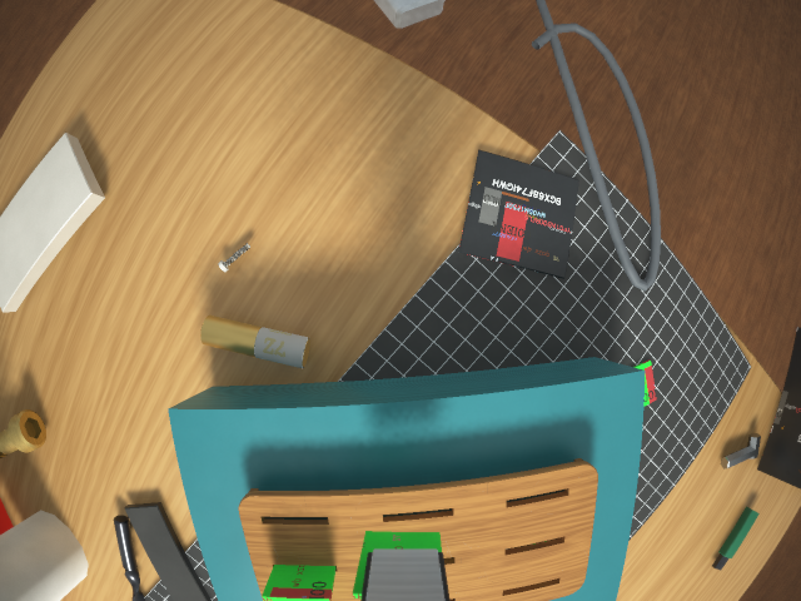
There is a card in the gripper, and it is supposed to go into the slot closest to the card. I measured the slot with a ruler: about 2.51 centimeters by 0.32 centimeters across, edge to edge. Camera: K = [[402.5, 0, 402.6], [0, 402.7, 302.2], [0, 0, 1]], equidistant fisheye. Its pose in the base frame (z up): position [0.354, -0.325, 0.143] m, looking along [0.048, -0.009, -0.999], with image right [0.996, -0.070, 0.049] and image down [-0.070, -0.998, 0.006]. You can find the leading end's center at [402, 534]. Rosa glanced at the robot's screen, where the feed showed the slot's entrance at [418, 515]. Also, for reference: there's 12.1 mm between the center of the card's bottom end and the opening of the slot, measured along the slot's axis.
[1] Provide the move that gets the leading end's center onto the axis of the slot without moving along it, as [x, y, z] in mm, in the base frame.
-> [6.1, -0.4, 0.0]
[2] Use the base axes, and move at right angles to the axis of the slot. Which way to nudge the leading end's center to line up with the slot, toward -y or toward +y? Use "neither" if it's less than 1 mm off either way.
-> neither
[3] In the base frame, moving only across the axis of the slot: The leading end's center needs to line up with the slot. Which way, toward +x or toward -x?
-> +x
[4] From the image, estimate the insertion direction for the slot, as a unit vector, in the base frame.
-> [0.00, 0.00, -1.00]
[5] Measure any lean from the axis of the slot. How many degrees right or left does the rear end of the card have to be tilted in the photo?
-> 5° right.
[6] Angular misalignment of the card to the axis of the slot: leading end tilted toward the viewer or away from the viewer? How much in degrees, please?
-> 0 degrees
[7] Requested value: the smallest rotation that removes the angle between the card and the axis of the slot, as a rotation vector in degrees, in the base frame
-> [0, 5, 0]
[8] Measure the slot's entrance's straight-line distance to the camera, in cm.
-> 14.8 cm
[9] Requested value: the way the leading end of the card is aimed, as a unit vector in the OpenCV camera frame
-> [0.03, -0.02, 1.00]
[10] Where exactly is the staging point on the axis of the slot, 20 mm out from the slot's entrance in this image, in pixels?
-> [423, 546]
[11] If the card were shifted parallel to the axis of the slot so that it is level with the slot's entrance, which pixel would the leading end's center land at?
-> [401, 516]
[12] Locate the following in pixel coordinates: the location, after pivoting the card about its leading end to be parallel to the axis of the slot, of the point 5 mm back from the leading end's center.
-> [403, 542]
